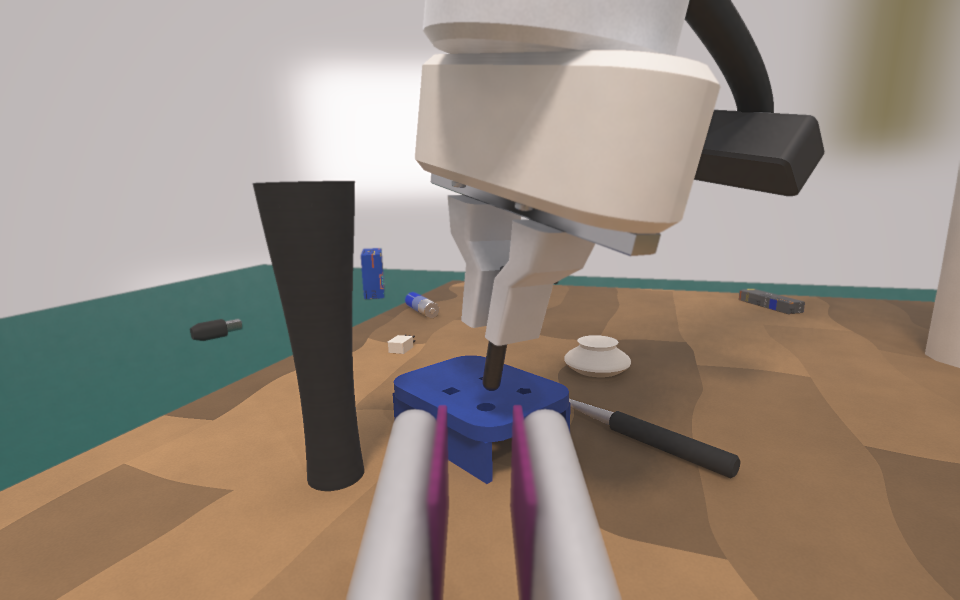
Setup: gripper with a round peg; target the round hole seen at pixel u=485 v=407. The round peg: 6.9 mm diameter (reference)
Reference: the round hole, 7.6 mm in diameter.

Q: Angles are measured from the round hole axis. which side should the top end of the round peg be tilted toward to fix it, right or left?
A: left
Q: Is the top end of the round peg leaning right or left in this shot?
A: Right.
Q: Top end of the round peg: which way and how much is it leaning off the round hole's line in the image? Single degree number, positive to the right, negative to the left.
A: 9°
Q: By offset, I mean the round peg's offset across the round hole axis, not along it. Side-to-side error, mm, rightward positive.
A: 2 mm
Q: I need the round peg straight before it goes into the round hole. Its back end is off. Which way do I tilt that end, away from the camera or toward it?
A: Away from the camera.
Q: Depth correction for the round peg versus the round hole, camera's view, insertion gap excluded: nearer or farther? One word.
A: farther
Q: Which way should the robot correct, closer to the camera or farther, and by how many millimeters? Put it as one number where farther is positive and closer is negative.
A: +9 mm
